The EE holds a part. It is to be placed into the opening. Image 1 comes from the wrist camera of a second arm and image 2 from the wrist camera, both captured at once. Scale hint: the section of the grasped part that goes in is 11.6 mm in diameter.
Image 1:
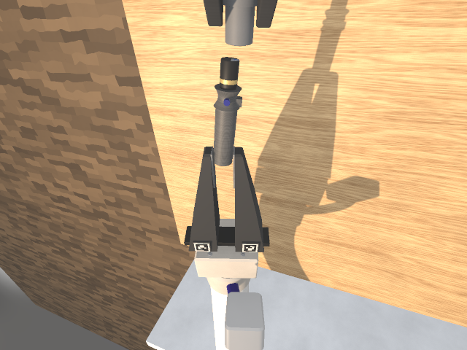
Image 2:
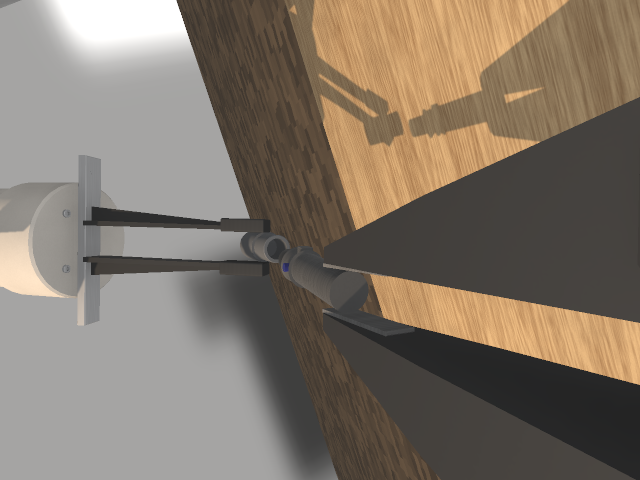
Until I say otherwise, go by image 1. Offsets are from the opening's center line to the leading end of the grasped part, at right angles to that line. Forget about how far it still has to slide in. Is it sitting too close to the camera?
No

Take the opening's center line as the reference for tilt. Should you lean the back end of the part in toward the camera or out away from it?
away

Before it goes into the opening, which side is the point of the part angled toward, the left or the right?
It's angled toward the right.

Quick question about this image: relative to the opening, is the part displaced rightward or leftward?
It's displaced leftward.

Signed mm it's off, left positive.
4.9 mm
